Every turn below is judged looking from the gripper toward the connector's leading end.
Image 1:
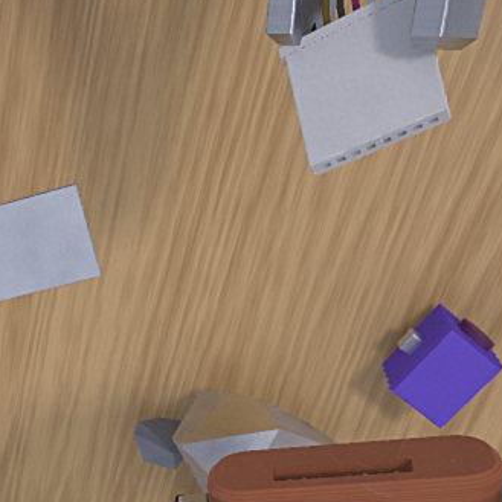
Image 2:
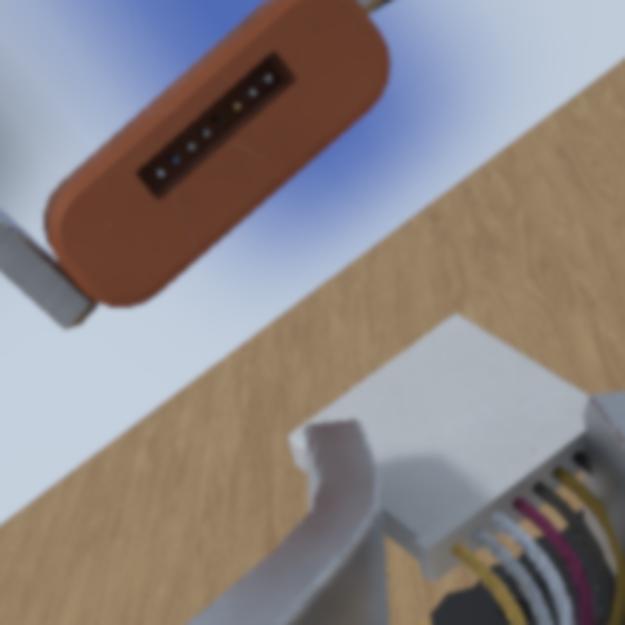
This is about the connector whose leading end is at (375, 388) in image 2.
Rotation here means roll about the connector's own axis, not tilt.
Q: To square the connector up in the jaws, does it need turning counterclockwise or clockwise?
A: Clockwise

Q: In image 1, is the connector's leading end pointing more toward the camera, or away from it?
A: Toward
